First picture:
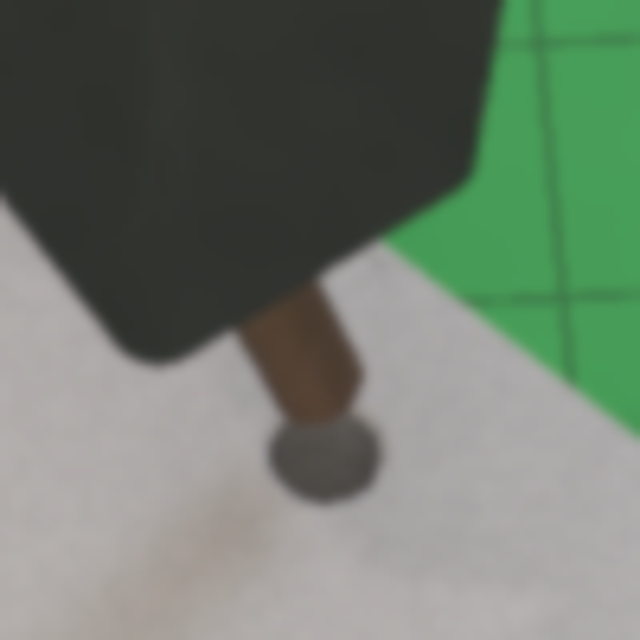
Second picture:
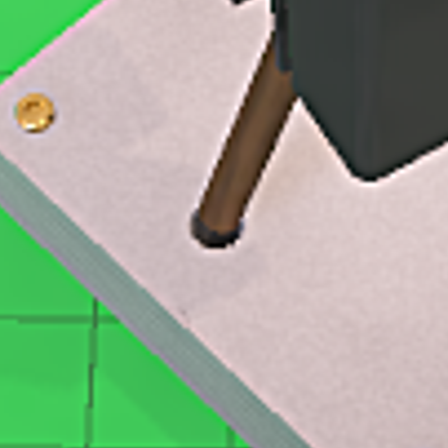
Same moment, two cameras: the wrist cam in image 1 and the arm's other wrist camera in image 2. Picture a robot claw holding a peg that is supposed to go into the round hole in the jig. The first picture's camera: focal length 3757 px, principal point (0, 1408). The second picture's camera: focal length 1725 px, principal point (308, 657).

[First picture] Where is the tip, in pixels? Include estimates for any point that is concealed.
(320, 385)

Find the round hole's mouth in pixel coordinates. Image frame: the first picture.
(325, 450)

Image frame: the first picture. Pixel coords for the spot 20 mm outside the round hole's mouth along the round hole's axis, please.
(354, 200)

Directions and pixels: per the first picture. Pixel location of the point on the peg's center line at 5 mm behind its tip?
(293, 336)

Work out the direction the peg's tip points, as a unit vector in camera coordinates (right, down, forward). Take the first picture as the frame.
[0.32, 0.19, 0.93]

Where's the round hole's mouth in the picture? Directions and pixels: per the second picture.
(217, 224)

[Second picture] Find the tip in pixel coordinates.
(218, 216)

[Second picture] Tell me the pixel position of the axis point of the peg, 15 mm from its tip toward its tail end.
(258, 126)

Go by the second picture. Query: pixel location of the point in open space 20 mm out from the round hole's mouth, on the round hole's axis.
(203, 112)

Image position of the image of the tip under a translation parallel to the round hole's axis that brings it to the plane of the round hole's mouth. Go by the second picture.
(221, 235)

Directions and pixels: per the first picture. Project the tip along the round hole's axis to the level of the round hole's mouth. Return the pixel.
(315, 429)

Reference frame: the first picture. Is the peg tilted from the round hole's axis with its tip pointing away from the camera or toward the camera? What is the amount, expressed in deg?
7° away

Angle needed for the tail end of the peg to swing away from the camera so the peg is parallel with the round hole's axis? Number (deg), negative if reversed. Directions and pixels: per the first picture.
7

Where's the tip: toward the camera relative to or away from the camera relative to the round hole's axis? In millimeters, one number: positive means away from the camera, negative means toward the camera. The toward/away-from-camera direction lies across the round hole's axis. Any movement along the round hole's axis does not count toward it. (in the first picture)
1.1

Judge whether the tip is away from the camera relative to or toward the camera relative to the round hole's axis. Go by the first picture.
Away

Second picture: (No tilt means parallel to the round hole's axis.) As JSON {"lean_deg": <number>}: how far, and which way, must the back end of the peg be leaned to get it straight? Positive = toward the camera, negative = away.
{"lean_deg": 2}

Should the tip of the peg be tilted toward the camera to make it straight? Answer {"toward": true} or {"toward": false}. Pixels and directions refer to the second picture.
{"toward": false}
